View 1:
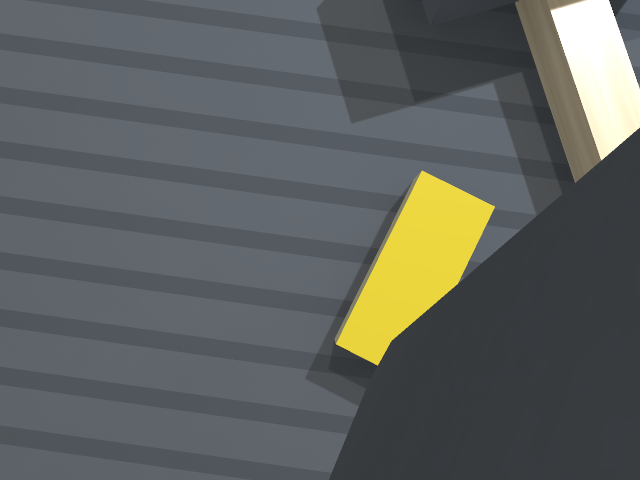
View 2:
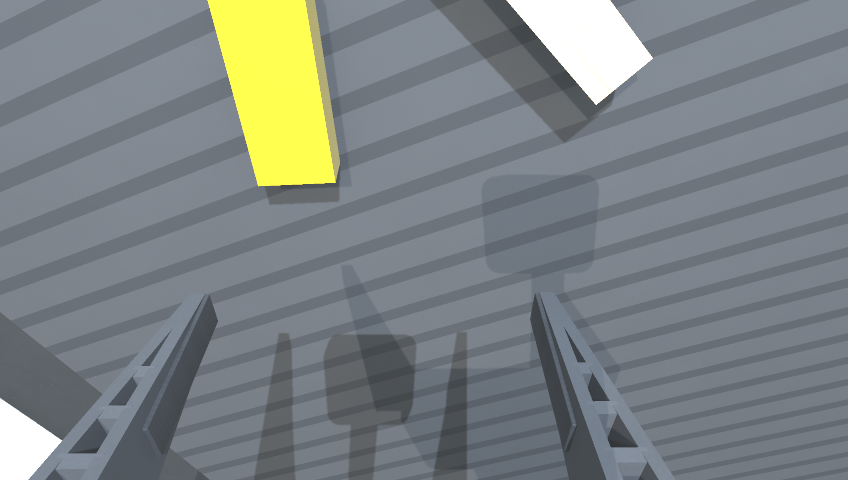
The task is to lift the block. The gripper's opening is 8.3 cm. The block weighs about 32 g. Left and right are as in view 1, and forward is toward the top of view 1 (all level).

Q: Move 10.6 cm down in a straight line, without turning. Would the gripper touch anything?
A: Yes
